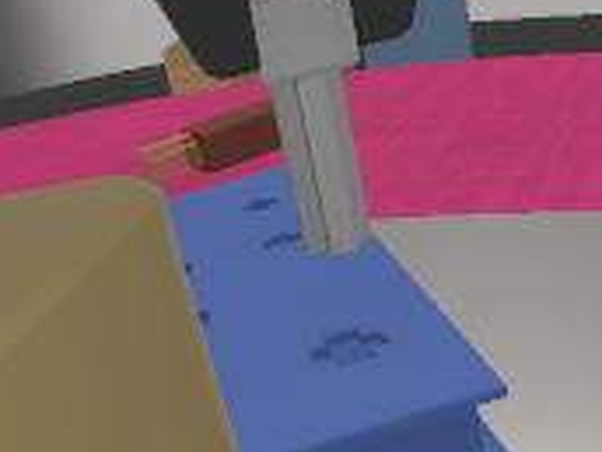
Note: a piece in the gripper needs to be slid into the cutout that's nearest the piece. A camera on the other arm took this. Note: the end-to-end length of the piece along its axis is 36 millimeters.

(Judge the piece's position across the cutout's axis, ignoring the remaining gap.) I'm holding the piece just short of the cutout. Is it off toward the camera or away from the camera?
It's off away from the camera.

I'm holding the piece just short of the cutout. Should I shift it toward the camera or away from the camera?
I should shift it toward the camera.

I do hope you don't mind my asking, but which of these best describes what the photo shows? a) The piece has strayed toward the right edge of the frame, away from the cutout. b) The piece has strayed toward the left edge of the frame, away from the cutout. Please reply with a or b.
a

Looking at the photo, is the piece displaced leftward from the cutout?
No

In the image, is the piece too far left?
No
